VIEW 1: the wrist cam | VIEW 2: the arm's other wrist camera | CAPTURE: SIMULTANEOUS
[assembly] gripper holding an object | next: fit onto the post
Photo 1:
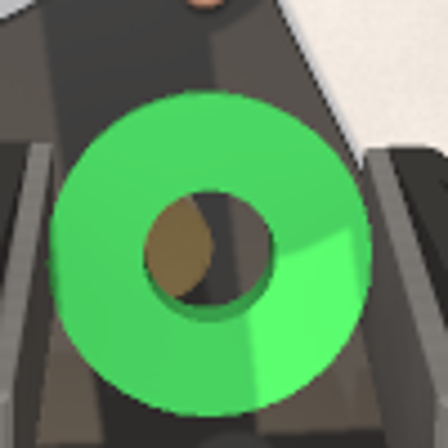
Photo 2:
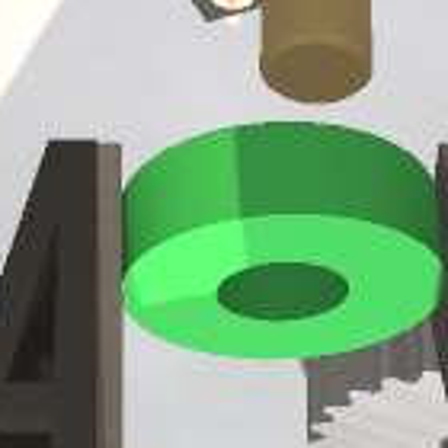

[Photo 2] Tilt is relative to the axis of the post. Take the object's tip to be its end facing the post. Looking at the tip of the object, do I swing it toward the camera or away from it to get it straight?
Away
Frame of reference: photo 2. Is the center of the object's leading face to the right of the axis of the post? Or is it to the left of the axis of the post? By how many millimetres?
Left, 3.1 mm
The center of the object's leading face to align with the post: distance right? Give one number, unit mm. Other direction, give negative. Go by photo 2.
3.1
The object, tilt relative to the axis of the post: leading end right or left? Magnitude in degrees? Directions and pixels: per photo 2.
Left, 4°
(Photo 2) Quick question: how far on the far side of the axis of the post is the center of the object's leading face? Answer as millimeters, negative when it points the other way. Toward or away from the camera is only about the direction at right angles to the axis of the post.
2.2
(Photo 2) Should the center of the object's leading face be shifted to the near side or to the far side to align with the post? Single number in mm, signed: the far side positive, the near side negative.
-2.2
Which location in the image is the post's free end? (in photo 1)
[159, 249]
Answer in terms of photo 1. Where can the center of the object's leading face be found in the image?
[206, 245]
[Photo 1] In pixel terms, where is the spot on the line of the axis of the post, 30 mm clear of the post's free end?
[192, 334]
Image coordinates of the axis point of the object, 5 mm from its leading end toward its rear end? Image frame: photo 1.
[208, 252]
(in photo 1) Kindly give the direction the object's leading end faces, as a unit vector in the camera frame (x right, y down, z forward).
[-0.01, -0.10, 0.99]
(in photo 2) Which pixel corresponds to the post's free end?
[316, 74]
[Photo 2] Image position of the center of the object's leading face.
[276, 201]
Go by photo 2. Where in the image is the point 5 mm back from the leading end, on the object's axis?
[280, 260]
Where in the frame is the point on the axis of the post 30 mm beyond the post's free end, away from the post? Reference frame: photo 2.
[319, 421]
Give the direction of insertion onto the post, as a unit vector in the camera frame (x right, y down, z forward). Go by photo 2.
[0.08, -0.75, 0.66]
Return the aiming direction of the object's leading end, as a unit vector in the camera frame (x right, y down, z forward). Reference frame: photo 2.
[0.00, -0.80, 0.60]
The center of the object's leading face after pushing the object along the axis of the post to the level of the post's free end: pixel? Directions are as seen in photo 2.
[277, 90]
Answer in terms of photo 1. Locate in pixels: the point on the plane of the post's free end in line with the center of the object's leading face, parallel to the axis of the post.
[194, 220]
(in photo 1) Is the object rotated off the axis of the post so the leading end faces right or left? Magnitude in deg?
Right, 4°
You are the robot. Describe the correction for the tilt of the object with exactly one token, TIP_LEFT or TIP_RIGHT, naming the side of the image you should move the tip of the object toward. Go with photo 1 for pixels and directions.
TIP_LEFT
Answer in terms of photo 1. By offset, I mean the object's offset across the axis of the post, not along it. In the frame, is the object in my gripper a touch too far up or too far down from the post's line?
up
